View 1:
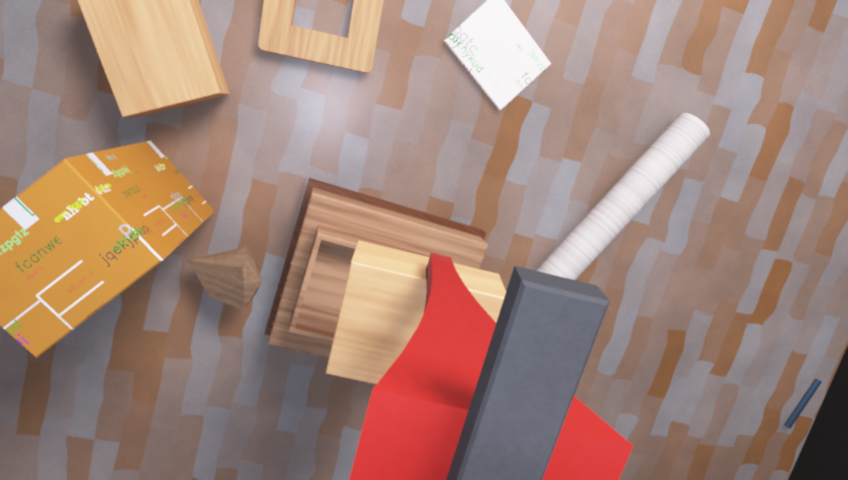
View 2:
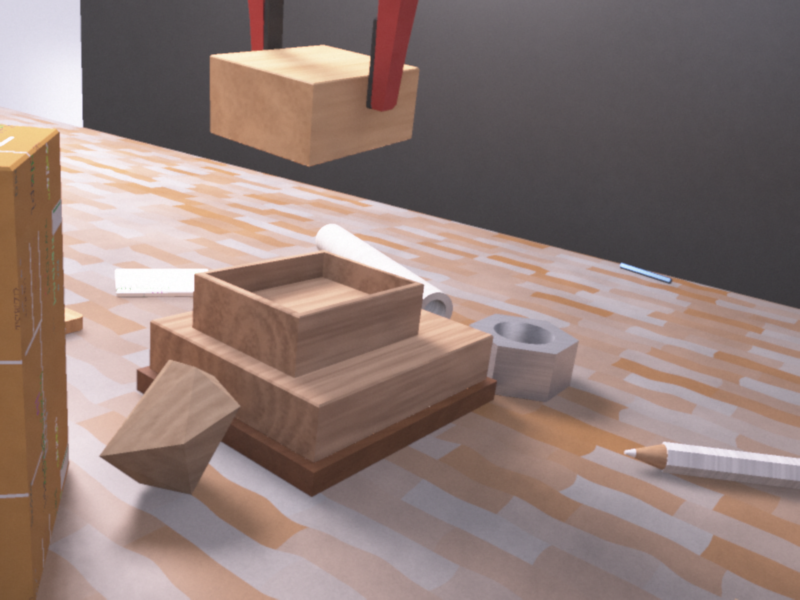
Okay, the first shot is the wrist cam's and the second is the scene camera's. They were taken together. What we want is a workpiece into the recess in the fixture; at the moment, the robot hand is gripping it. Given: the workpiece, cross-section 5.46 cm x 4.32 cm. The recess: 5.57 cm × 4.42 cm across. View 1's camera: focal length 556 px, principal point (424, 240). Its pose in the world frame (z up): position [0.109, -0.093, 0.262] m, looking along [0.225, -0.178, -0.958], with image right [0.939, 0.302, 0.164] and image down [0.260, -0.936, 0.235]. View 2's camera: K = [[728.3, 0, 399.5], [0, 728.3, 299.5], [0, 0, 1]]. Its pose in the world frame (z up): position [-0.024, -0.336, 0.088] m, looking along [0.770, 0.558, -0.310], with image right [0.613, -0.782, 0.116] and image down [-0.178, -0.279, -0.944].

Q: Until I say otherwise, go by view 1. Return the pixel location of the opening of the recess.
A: (366, 299)
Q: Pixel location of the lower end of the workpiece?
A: (415, 308)
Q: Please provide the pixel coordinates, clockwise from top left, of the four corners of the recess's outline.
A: (321, 239), (436, 271), (408, 355), (294, 328)
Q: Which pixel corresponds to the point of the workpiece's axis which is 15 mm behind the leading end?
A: (415, 324)
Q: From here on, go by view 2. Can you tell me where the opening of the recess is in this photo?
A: (313, 278)
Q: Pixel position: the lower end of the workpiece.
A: (315, 136)
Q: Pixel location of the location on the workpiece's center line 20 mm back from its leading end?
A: (318, 76)
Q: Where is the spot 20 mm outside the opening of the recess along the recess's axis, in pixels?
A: (318, 220)
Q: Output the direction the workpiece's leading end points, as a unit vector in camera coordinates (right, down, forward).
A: [-0.11, 0.88, 0.46]
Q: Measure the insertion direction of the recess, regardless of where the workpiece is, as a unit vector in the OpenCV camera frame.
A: [-0.12, 0.94, 0.31]
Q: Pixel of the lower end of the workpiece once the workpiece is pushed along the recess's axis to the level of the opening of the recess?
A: (305, 261)
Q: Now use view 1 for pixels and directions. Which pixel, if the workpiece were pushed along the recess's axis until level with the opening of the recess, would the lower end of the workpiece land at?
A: (401, 274)
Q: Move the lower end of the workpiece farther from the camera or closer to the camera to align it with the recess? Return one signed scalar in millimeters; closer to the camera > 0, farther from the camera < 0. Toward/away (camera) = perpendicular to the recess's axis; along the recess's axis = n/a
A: -7
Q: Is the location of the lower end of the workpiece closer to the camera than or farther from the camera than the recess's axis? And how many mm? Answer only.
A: Closer, 7 mm
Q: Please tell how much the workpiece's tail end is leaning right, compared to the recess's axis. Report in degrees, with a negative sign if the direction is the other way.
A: -9
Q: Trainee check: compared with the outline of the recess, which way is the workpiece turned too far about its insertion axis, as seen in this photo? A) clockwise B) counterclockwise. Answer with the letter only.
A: B
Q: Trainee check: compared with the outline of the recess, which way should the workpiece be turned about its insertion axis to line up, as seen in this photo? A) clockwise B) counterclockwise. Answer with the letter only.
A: A
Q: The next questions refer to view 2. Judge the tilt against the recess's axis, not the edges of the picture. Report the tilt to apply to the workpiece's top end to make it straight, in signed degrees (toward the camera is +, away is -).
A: -9°
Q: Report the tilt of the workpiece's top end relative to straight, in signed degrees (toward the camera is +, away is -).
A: +9°
